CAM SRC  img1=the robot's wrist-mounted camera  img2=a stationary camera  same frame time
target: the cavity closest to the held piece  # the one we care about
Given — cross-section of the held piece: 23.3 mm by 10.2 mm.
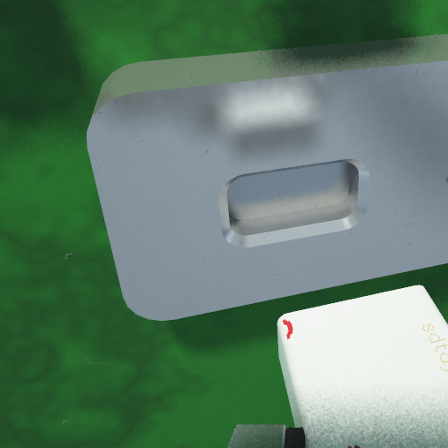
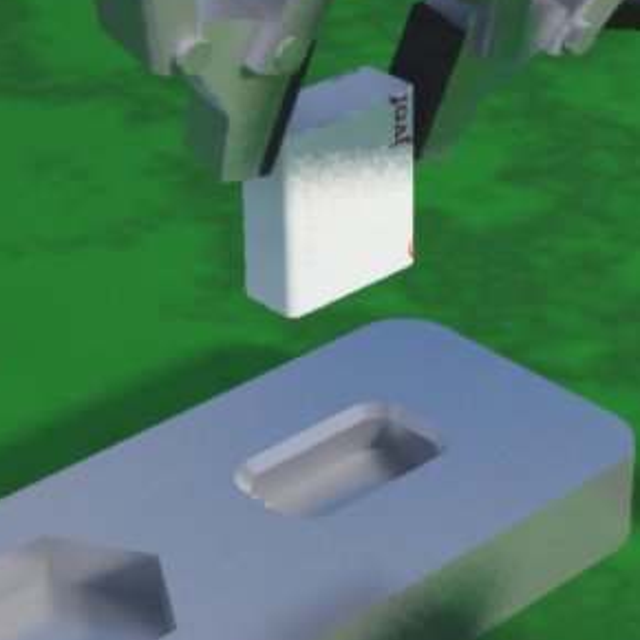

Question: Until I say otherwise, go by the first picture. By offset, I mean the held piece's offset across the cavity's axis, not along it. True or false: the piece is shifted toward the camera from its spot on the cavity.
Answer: False
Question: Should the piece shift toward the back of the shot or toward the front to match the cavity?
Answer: Toward the front
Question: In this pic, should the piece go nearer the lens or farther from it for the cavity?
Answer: Nearer
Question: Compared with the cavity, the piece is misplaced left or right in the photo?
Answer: Right
